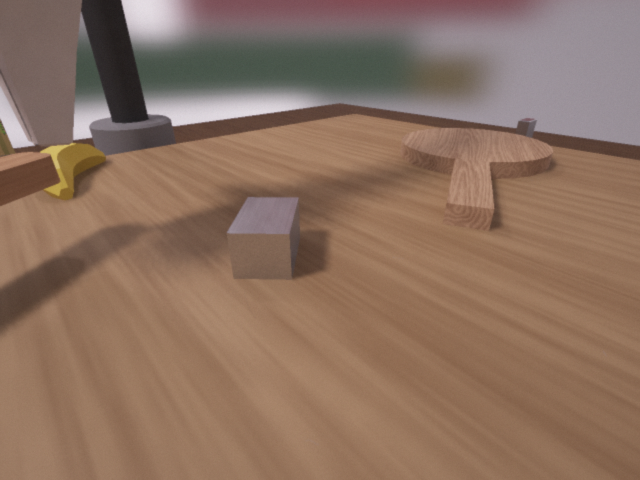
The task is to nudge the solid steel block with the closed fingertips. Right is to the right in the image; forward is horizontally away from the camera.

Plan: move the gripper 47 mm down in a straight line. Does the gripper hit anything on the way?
Yes
